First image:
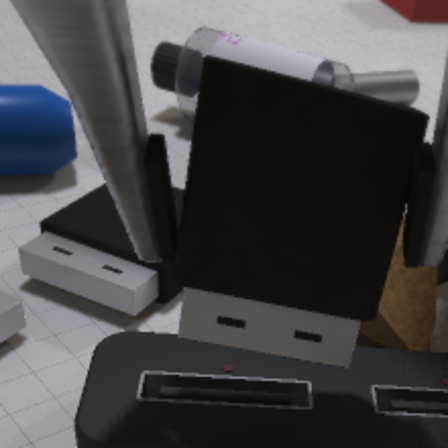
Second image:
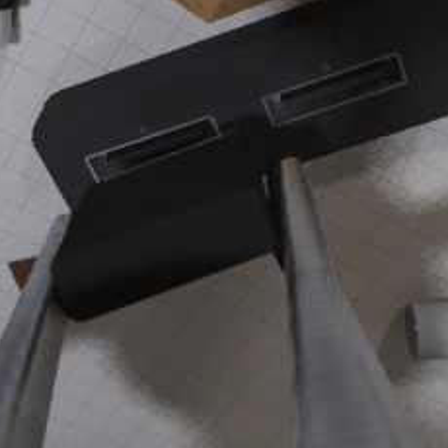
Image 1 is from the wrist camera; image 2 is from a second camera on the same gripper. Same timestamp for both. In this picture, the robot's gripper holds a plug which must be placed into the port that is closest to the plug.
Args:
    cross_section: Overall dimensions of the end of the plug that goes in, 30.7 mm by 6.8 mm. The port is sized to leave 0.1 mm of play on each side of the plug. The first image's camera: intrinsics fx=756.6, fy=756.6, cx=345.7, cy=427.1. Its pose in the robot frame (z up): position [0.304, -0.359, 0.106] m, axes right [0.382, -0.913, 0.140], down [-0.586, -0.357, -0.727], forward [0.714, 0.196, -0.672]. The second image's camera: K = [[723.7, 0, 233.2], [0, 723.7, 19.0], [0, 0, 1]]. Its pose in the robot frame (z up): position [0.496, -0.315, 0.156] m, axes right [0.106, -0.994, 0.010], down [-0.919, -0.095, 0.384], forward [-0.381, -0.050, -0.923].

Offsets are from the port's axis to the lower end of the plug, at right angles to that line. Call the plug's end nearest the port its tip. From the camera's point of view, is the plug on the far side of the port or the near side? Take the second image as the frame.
The near side
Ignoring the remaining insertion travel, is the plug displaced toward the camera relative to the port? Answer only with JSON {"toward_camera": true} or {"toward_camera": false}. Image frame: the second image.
{"toward_camera": true}
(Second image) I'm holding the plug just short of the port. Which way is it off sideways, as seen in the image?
Right.
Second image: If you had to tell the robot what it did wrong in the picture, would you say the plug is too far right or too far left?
I'd say it's too far right.
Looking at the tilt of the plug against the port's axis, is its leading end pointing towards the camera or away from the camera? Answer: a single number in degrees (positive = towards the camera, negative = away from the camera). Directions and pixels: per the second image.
-16
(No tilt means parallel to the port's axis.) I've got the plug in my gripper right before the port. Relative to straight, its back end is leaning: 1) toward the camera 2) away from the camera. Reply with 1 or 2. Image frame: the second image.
1
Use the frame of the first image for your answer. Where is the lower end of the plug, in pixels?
(264, 346)
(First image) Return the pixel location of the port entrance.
(226, 390)
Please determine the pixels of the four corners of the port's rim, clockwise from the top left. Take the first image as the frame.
(144, 373), (307, 383), (309, 407), (140, 397)
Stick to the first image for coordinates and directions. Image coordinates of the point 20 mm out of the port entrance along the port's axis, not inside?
(230, 301)
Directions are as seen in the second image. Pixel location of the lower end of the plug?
(176, 167)
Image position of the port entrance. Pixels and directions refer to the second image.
(154, 150)
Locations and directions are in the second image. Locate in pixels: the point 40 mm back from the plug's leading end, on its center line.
(165, 244)
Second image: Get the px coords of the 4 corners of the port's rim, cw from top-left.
(87, 159), (210, 117), (221, 142), (100, 182)
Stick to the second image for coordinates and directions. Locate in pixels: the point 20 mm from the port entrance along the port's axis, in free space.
(145, 203)
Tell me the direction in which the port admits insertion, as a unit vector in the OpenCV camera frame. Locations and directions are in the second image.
[-0.01, -0.38, 0.92]
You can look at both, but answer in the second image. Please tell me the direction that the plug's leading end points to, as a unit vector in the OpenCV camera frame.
[-0.03, -0.11, 0.99]
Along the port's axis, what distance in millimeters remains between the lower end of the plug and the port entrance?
10.6 mm
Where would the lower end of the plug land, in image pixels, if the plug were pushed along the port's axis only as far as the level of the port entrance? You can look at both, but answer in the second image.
(178, 141)
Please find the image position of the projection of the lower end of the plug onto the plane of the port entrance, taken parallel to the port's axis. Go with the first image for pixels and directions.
(260, 391)
